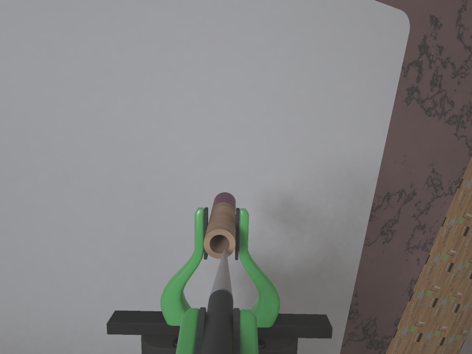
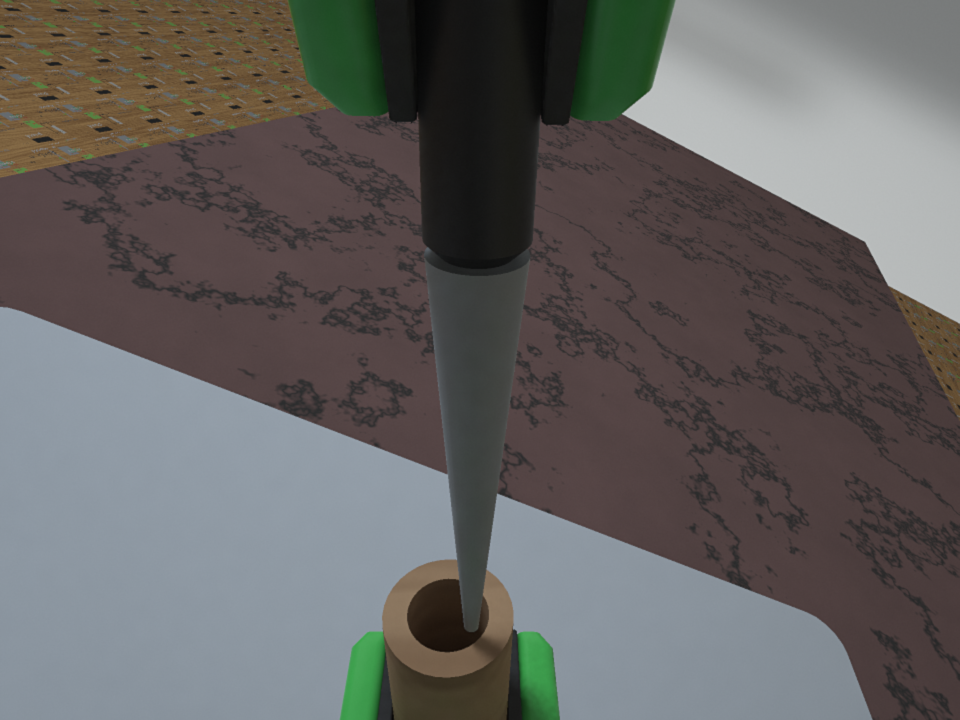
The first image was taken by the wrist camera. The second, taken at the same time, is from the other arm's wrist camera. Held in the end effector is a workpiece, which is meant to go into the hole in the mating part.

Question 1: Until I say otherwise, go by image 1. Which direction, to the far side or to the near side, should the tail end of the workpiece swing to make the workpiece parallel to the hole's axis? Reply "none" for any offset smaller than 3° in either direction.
far side
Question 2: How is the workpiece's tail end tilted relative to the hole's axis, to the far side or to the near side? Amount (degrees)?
near side, 4°
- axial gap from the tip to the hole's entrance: 1.6 mm
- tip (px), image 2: (471, 625)
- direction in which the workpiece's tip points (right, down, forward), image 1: [-0.01, -0.14, 0.99]
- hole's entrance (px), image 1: (219, 244)
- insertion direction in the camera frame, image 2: [-0.01, 0.81, 0.59]
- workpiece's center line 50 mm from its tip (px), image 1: (218, 336)
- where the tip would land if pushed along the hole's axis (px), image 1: (225, 249)
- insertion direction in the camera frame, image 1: [0.00, -0.21, 0.98]
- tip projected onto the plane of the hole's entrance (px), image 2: (471, 636)
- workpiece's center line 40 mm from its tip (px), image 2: (478, 158)
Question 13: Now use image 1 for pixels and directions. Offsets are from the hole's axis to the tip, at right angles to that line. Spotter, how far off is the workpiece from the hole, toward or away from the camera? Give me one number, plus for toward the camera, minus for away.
-2.0 mm
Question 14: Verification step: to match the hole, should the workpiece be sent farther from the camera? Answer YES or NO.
NO
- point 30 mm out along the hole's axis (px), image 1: (214, 287)
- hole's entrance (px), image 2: (448, 613)
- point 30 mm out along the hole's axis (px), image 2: (440, 338)
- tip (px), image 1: (224, 251)
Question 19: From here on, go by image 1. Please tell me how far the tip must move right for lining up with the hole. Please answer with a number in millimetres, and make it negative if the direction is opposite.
-2.3
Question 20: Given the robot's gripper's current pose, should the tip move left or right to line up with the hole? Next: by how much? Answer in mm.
left, 2.3 mm
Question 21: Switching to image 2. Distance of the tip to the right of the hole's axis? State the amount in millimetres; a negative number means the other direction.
2.0
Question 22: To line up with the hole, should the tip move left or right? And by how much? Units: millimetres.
left, 2.0 mm
